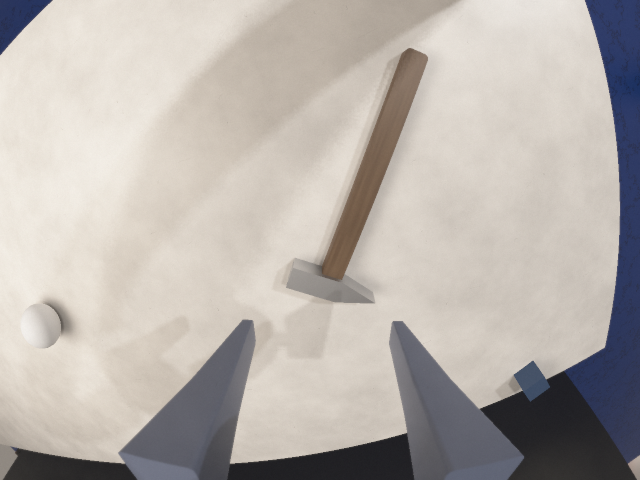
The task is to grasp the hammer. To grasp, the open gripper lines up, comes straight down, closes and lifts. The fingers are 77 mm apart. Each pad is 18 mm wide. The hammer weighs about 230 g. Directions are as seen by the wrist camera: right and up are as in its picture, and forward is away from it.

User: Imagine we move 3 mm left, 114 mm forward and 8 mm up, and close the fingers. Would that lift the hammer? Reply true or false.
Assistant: false
